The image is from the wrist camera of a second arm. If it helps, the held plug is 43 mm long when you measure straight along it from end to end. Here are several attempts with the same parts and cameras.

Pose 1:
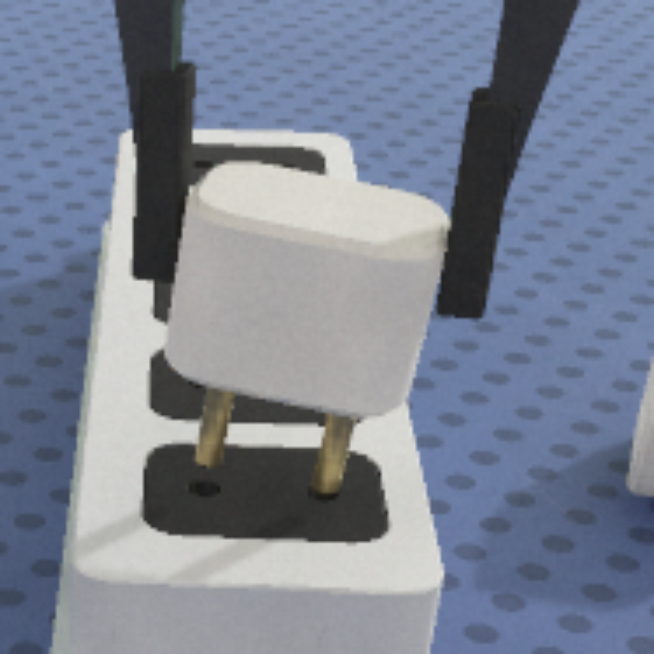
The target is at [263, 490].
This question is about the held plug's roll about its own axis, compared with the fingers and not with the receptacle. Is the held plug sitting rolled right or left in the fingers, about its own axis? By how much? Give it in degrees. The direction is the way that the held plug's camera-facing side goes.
0.0°

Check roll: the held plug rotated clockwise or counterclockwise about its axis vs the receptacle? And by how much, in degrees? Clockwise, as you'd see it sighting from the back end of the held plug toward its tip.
12.5° clockwise

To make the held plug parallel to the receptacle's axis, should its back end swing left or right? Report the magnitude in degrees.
5.2° left

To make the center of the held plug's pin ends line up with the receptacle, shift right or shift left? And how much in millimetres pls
0.2 mm left

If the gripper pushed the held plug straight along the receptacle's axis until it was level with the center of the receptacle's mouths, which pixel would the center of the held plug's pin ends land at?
[263, 498]

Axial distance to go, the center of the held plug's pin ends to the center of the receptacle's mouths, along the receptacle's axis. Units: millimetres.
4.0 mm

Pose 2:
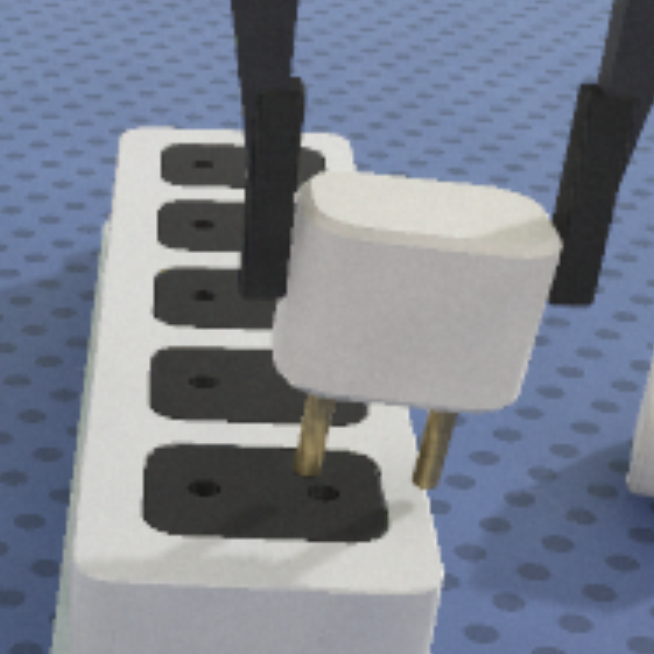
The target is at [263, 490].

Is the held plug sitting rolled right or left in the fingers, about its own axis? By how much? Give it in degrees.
0.0°

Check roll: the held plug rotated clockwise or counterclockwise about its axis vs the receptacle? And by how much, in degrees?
1.6° counterclockwise

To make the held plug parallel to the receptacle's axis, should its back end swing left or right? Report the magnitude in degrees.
4.9° left

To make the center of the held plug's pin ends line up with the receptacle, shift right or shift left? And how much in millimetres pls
15.7 mm left

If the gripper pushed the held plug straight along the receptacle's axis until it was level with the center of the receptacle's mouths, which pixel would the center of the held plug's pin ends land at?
[362, 494]

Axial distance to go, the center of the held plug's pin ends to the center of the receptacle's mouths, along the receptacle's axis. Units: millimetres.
2.9 mm

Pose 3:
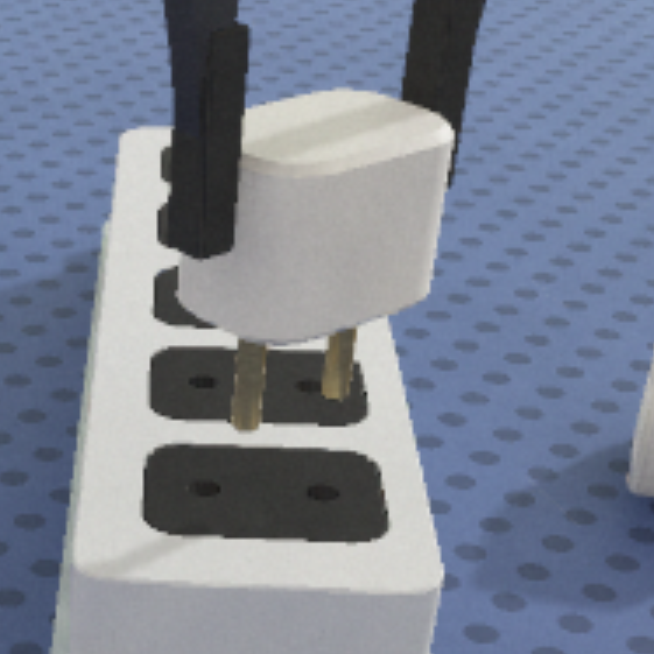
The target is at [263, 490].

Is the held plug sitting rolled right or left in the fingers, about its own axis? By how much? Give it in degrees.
0.0°

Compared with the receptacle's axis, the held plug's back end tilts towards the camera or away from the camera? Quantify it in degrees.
0.0°

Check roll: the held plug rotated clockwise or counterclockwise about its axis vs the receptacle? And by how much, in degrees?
40.5° counterclockwise

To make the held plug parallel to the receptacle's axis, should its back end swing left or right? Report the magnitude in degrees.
0.0°

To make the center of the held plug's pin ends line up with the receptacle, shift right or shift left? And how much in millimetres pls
2.9 mm left

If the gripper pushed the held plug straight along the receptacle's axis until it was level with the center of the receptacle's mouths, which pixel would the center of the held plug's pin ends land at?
[282, 486]

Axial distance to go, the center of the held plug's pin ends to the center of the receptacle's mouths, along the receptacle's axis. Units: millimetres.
13.1 mm

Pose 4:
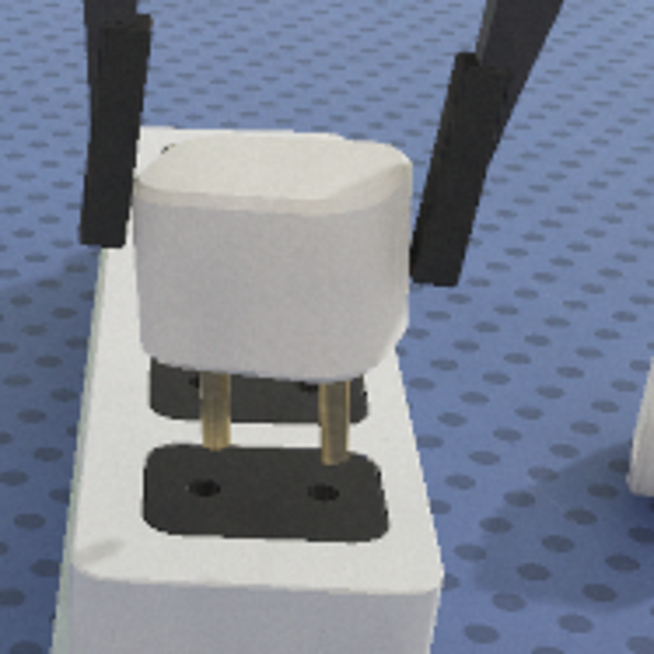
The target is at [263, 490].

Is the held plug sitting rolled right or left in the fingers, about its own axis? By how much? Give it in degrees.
23.1° left

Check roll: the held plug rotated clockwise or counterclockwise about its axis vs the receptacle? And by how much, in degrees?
22.6° clockwise

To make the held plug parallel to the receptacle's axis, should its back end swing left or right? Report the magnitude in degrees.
6.3° right

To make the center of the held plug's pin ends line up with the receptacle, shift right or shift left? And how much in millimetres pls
1.1 mm left

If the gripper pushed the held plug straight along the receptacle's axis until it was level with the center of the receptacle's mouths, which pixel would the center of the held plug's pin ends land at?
[268, 513]

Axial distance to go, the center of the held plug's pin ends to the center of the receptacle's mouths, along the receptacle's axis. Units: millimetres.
10.5 mm

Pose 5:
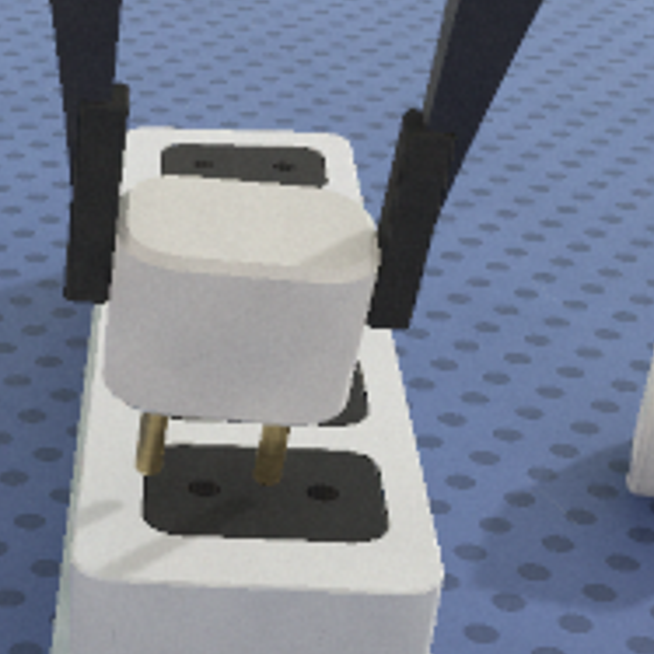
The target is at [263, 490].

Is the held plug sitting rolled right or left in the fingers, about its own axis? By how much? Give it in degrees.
0.0°

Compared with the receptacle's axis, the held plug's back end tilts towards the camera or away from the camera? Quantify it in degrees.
7.6° towards

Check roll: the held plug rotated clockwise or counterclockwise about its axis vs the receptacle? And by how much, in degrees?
1.1° counterclockwise

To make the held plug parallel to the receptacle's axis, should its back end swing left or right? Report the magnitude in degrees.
4.3° left

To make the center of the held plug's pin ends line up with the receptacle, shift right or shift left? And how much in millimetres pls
9.2 mm right

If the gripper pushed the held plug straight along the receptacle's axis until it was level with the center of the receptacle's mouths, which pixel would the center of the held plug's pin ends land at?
[205, 490]

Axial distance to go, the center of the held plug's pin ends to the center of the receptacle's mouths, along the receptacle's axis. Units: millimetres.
2.8 mm
